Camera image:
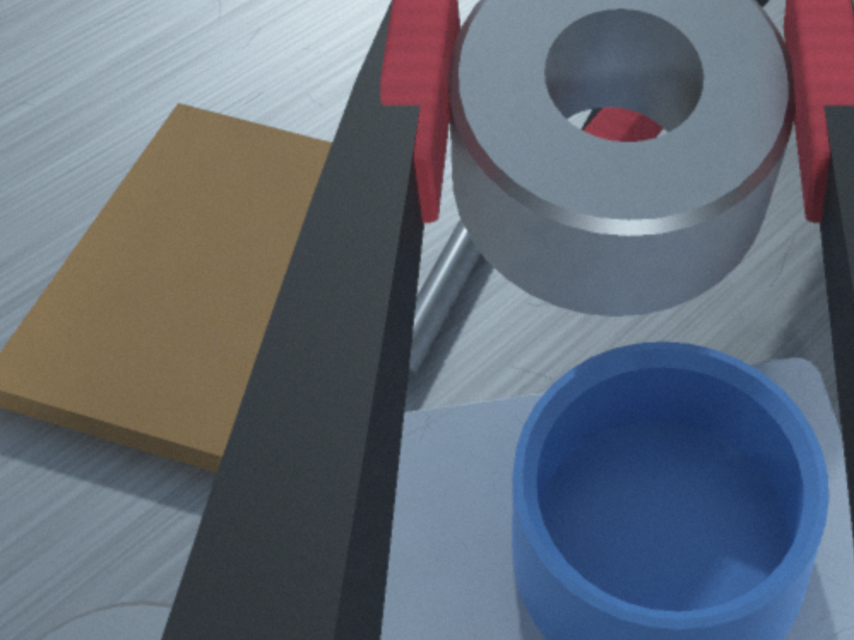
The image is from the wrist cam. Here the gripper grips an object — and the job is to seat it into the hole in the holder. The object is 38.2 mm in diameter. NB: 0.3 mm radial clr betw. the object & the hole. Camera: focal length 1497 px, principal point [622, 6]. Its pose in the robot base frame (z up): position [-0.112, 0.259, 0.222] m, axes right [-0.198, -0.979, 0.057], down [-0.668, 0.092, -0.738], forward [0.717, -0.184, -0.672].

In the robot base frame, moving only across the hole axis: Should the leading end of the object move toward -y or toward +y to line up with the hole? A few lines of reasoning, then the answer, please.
Move to the right ≈ 12.2 mm, along [-0.30, -0.95, 0.00]
Move away from the viewer ≈ -4.4 mm, along [0.95, -0.30, 0.00]
y: 12.2 × -0.95 + -4.4 × -0.3 = -10.3 mm
Final answer: -y
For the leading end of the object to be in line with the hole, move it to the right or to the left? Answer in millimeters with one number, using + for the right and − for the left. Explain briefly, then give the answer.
Bottom at [611, 168], hole at [671, 474]
Gap along the axis ≈ 58.9 mm
Pushed straight in, it lands at [590, 436]
Its miss has a component of 84.4 px to the left
Scale that way ≈ 6.9 px/mm
Offset = 84.4 / 6.9 = 12.2 mm
Final answer: 12.2
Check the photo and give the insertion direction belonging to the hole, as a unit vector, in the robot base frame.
[0.00, 0.00, -1.00]
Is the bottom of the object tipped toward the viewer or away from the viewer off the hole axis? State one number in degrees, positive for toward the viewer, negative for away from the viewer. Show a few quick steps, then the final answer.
Bottom at [611, 168]
20 mm back along its center line: [624, 76]
If it were straight, that would be at [621, 48]
The difference has a component of 24.7 px toward the viewer
At about 6.37 px/mm, that's 24.7 / 6.37 = 3.9 mm
Its tail end leans asin(3.9 / 20) = 11° that way, so its bottom points away from the viewer
Final answer: -11
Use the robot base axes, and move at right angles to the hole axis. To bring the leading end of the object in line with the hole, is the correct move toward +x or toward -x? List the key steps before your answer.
Move to the right ≈ 12.2 mm, along [-0.30, -0.95, 0.00]
Move away from the viewer ≈ -4.4 mm, along [0.95, -0.30, 0.00]
x: 12.2 × -0.3 + -4.4 × 0.95 = -7.8 mm
Final answer: -x
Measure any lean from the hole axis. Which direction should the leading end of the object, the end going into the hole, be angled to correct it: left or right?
right
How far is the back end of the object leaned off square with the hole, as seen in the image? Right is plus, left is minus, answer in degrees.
2°
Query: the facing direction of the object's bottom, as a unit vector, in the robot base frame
[0.20, -0.02, -0.98]
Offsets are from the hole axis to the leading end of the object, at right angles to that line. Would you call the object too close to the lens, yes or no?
No
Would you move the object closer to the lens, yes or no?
Yes
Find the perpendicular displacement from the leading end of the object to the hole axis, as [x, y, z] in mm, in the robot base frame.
[-7.9, -10.3, 0.0]
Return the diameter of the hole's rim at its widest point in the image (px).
270 px
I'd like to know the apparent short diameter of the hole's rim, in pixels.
241 px
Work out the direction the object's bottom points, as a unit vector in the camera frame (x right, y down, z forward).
[-0.07, 0.59, 0.80]
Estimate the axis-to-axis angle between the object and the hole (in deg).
11 deg
